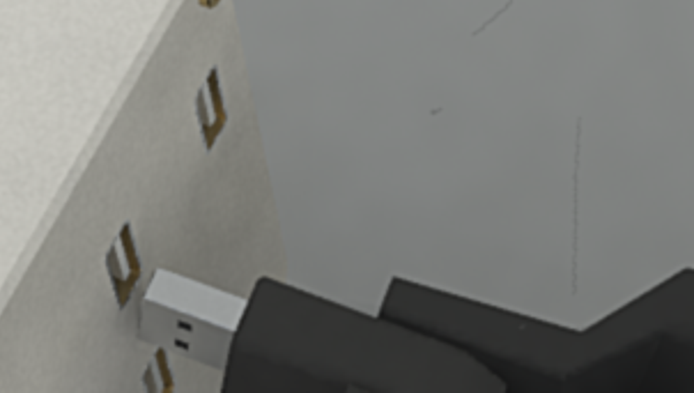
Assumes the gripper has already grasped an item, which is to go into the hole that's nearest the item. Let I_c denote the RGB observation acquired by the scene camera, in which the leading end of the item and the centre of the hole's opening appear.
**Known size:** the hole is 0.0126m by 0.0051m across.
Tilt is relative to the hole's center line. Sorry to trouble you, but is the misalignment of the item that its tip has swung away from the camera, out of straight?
No
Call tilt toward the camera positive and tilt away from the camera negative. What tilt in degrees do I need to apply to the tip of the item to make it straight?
-13°
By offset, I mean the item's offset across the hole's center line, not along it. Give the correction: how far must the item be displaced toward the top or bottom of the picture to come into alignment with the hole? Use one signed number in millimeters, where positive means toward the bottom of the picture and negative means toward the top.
-3.4 mm
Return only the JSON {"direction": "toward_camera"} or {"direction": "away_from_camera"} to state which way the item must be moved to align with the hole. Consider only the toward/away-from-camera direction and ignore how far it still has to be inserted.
{"direction": "toward_camera"}
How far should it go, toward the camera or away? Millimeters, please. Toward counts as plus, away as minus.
+6.3 mm
